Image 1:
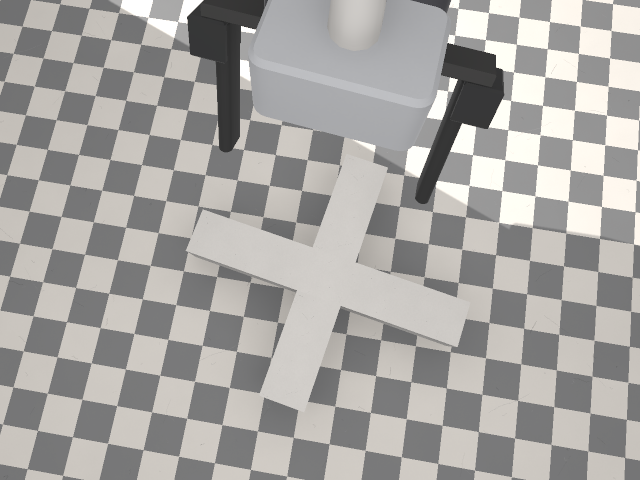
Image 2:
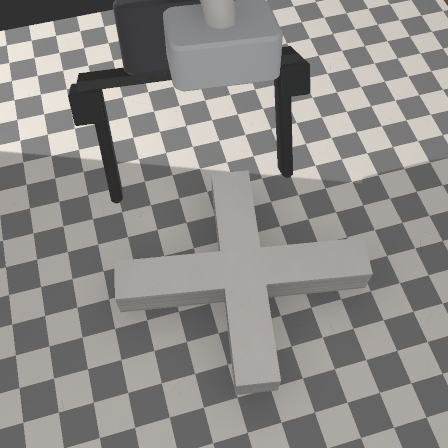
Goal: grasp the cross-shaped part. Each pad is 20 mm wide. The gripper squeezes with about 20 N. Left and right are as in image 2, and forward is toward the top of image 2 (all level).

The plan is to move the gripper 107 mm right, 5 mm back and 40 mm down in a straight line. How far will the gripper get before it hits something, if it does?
About 67 mm
